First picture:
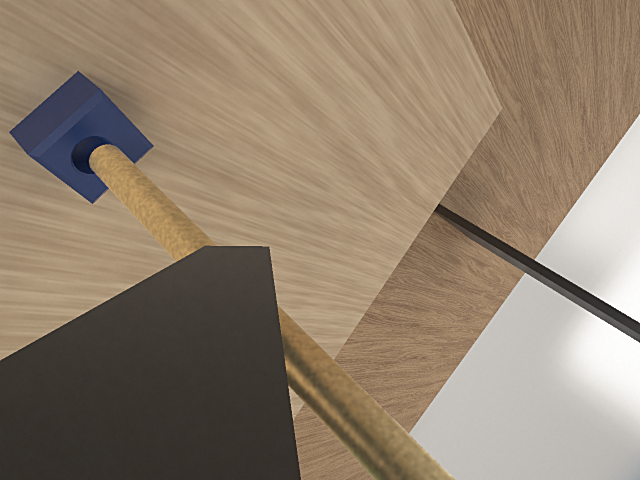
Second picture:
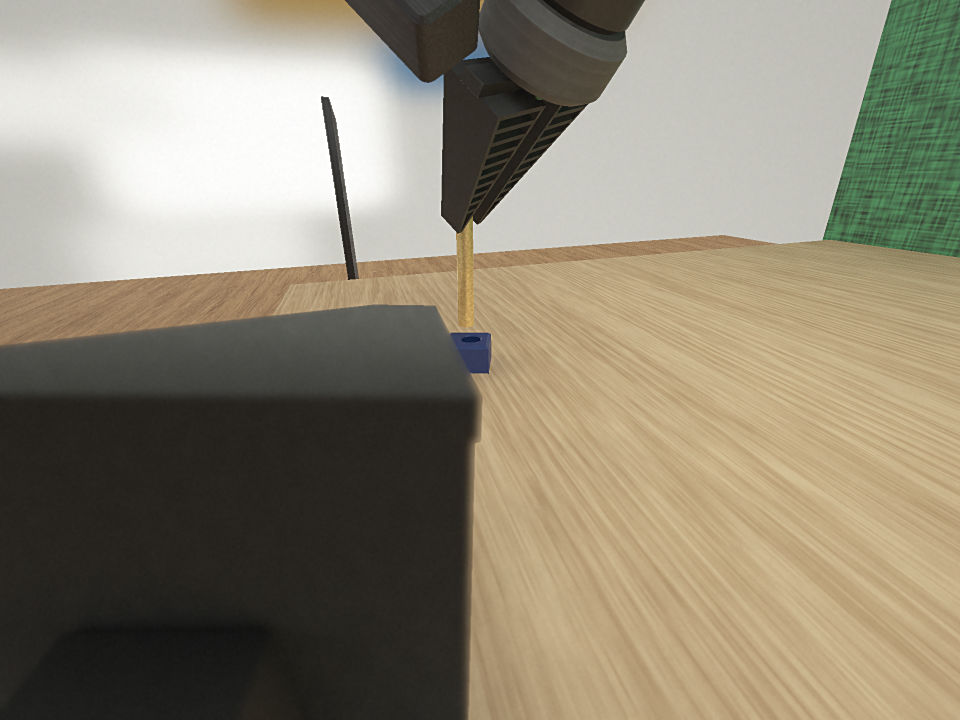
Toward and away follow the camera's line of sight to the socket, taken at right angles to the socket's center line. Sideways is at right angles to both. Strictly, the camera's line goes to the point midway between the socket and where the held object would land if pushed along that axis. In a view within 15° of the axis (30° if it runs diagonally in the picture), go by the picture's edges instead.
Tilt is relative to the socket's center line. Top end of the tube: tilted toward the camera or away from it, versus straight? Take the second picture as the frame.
Away
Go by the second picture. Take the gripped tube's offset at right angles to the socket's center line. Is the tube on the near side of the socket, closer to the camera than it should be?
Yes
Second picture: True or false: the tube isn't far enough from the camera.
True
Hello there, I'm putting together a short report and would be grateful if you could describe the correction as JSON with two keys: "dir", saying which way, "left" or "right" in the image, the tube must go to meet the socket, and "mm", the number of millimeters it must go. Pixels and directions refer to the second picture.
{"dir": "right", "mm": 3}
